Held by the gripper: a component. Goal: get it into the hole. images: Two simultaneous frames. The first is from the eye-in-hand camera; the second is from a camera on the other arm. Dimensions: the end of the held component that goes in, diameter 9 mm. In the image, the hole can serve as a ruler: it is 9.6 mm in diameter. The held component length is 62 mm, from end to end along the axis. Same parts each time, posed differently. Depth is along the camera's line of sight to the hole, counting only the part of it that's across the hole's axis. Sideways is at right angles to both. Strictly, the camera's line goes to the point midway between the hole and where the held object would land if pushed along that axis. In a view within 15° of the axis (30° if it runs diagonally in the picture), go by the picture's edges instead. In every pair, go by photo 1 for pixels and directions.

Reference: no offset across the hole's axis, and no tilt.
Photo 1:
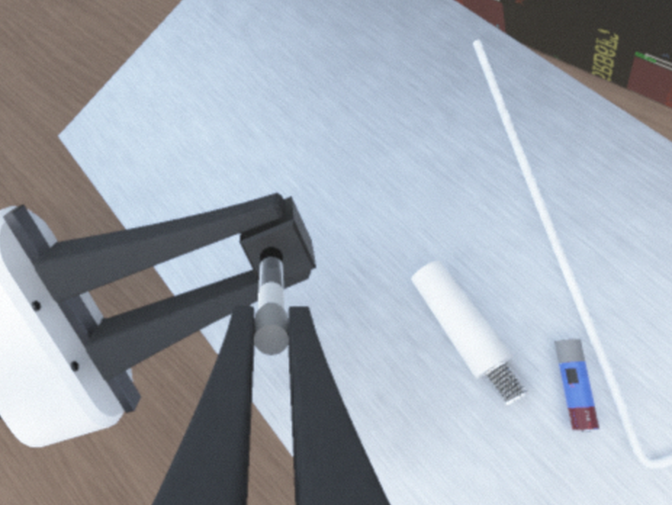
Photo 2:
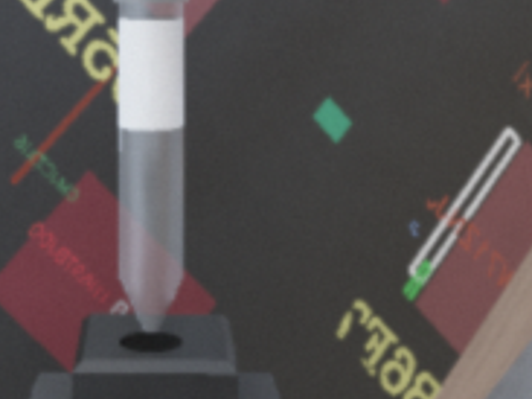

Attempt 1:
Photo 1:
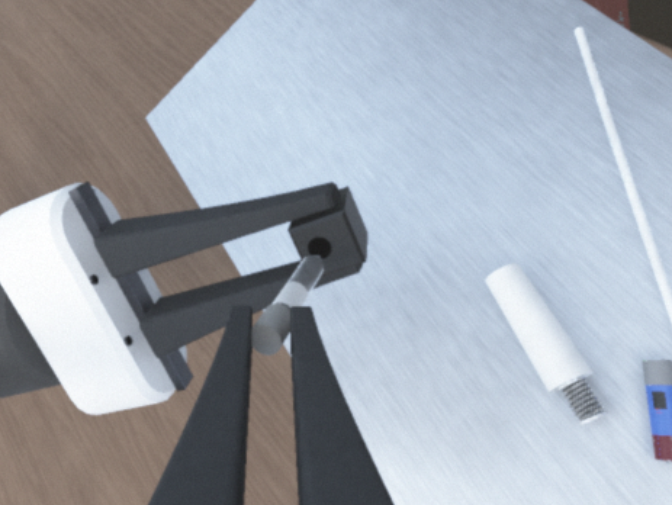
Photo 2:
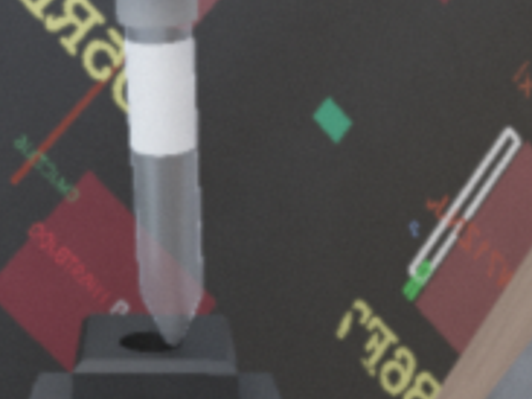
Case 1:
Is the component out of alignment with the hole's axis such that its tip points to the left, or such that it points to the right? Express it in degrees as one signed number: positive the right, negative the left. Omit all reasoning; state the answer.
+9
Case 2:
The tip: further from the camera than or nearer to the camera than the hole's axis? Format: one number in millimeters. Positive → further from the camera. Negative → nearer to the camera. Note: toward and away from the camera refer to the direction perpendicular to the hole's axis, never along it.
+3.9
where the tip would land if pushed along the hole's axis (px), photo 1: (318, 257)
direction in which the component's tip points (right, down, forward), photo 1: [0.35, -0.35, 0.87]

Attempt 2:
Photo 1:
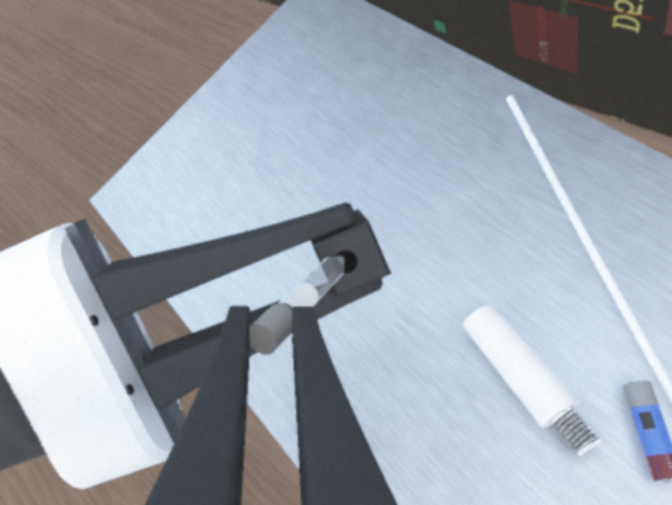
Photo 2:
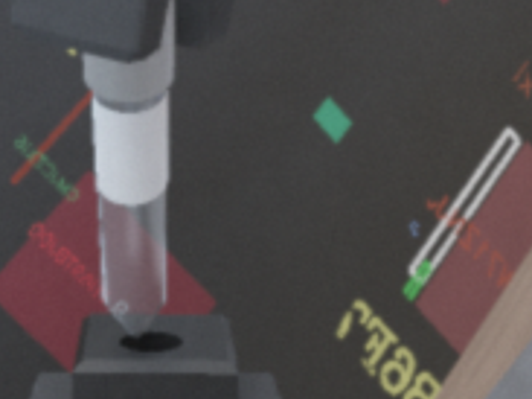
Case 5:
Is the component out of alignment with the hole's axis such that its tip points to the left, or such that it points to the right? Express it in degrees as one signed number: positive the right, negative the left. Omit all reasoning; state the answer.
+32
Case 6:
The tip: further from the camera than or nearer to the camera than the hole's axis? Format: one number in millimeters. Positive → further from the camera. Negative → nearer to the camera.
-2.3
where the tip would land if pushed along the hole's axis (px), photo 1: (340, 257)
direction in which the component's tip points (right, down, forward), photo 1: [0.50, -0.35, 0.79]

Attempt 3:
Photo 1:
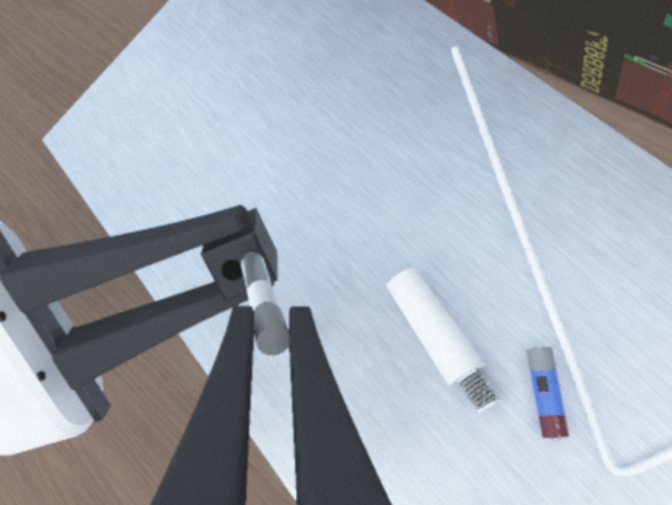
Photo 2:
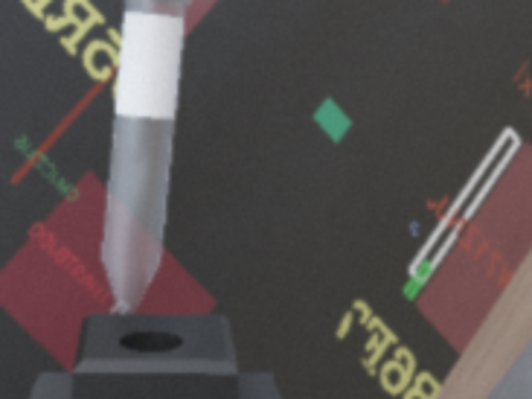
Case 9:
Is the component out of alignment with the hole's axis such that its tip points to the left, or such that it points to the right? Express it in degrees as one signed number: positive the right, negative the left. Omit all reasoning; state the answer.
-9
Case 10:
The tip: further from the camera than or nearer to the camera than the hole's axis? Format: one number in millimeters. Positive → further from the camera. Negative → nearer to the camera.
-8.4
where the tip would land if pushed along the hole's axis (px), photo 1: (250, 253)
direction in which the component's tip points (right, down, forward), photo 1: [-0.13, -0.37, 0.92]

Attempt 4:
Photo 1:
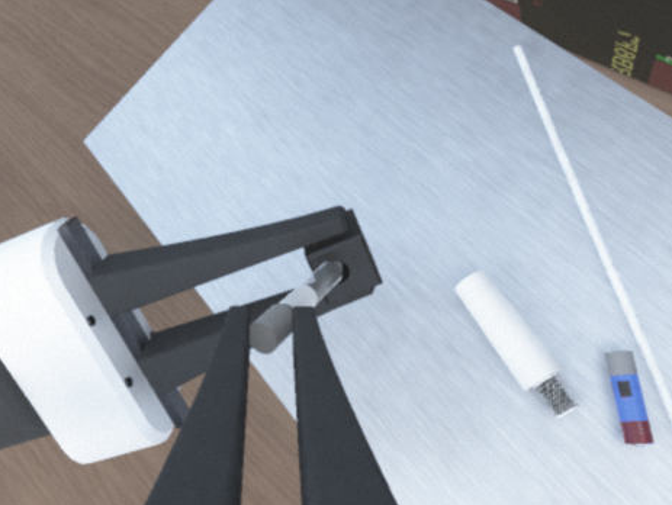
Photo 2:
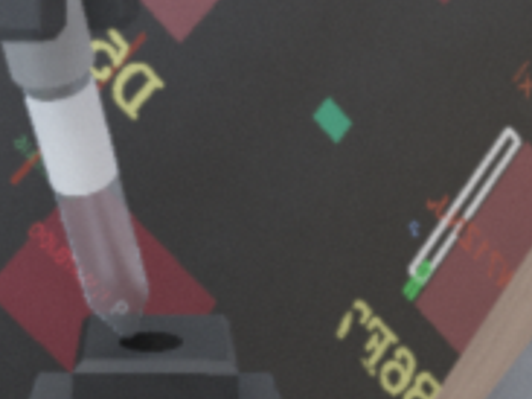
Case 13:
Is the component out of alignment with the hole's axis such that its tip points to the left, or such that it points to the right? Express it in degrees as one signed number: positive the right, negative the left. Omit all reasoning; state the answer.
+28
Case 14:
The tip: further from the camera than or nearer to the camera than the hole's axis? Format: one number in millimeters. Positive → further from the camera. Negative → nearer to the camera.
-3.6
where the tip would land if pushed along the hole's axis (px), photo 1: (338, 263)
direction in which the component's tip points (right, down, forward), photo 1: [0.49, -0.30, 0.82]

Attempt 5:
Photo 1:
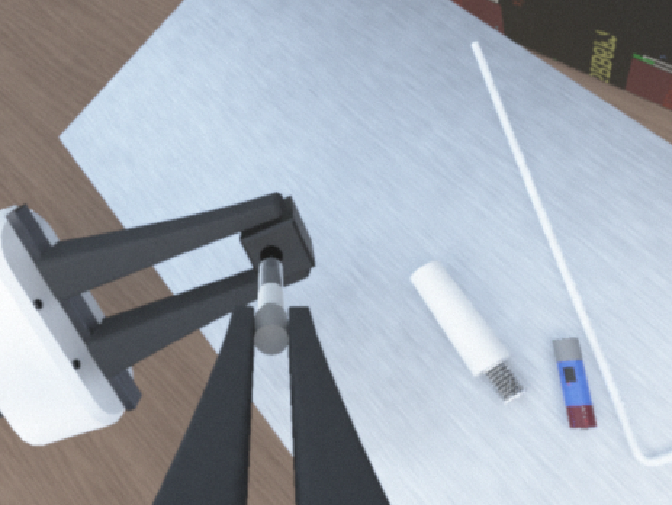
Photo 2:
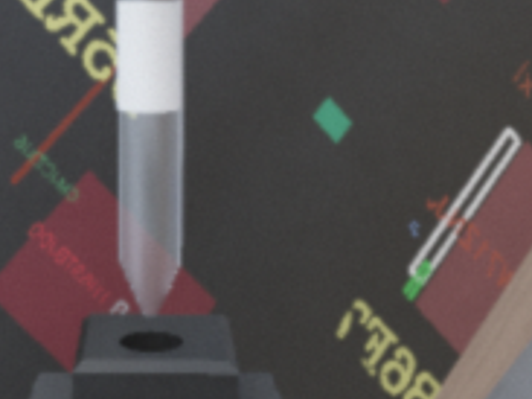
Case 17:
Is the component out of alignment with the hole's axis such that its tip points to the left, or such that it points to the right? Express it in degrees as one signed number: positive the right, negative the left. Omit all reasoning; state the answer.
0
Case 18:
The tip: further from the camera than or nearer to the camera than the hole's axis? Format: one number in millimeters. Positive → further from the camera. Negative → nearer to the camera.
0.0
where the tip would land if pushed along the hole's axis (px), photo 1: (270, 256)
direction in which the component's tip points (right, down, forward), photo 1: [0.01, -0.33, 0.95]
